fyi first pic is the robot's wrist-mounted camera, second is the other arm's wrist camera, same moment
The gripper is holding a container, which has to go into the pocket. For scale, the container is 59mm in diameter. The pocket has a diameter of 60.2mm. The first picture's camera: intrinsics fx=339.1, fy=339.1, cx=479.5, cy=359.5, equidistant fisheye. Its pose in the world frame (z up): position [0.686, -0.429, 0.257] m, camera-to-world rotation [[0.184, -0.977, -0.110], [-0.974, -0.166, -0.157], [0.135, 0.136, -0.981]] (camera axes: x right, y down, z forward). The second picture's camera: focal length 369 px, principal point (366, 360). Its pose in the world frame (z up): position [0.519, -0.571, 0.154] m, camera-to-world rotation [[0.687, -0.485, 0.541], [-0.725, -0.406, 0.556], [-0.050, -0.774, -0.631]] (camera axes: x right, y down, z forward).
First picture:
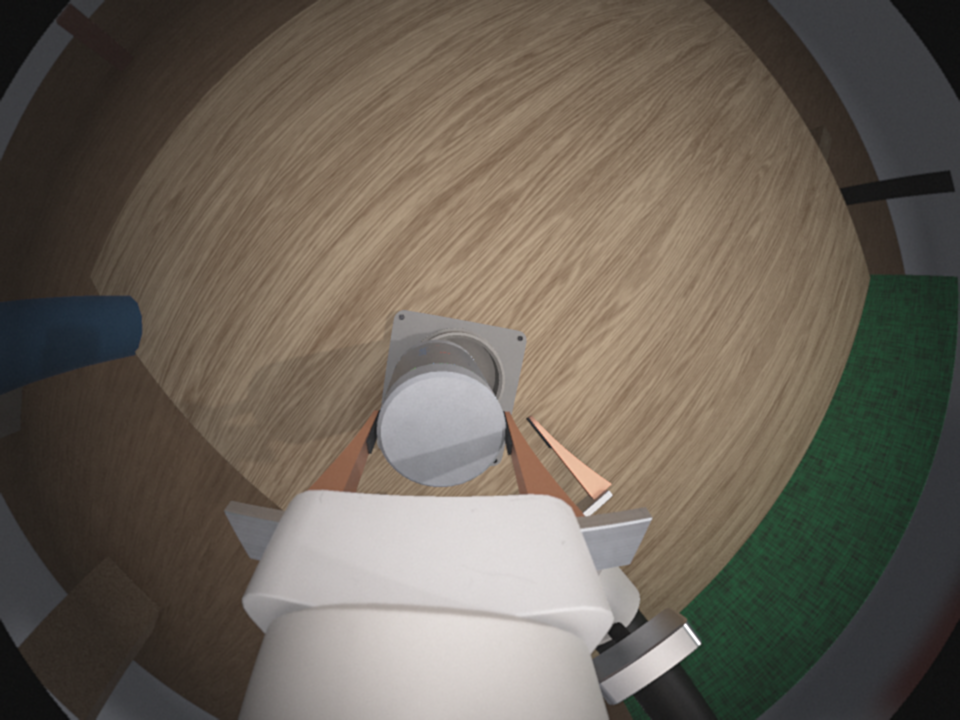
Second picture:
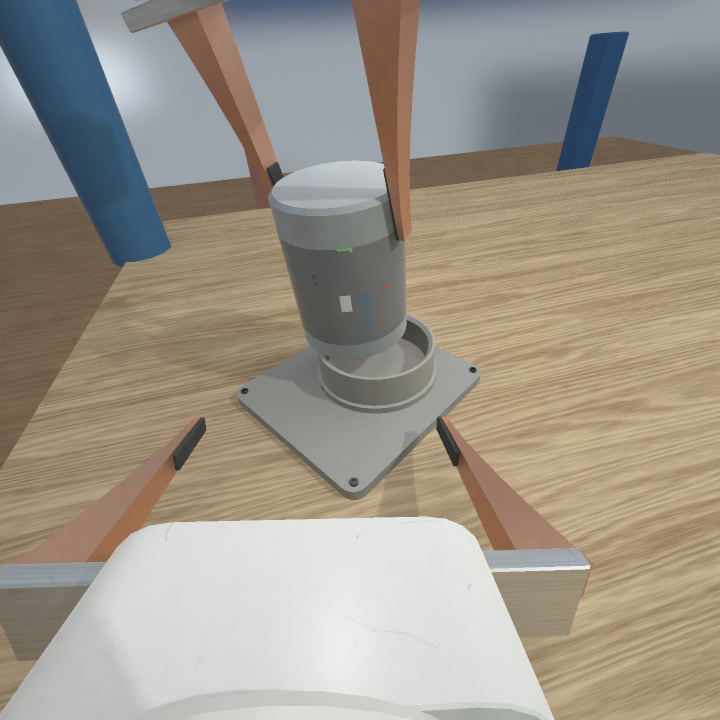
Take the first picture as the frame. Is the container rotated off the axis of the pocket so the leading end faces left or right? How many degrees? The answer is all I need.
Left, 1 deg
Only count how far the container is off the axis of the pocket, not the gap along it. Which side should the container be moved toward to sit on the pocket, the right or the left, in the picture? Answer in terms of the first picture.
right
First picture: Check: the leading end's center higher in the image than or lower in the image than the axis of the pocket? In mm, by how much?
Higher, 0.7 mm
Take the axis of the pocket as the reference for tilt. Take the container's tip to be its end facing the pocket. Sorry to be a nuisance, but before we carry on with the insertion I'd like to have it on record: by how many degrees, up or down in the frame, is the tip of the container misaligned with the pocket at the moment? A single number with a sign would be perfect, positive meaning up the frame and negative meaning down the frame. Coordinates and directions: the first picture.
+6°
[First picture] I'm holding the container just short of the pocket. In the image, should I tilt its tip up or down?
Down
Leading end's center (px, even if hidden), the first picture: (436, 382)
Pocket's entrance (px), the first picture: (456, 381)
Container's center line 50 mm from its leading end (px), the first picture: (439, 410)
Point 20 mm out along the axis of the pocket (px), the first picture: (458, 388)
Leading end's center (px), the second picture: (355, 326)
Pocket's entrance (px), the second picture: (375, 339)
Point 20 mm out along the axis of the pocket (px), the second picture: (374, 309)
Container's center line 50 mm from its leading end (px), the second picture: (344, 246)
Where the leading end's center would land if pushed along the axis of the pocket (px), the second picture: (356, 332)
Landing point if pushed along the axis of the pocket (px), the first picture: (436, 381)
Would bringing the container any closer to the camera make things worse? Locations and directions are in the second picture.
No
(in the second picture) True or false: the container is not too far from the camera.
False
